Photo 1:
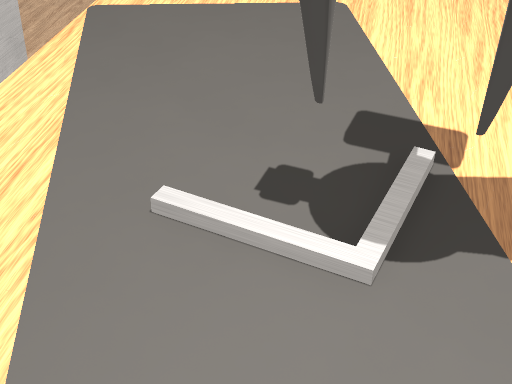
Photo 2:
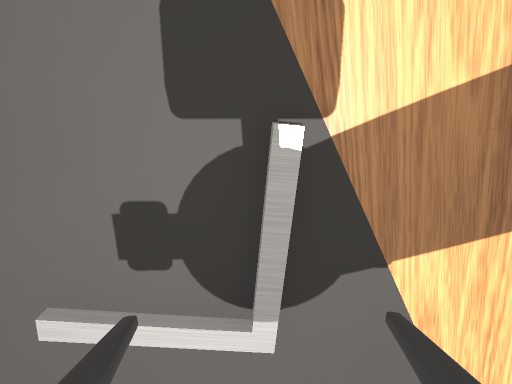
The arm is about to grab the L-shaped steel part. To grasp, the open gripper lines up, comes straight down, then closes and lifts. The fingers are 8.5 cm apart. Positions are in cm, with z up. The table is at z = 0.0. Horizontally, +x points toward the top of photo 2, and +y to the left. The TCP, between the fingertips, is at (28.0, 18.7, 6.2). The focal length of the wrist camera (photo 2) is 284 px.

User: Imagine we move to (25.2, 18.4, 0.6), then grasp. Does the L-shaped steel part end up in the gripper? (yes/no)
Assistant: yes
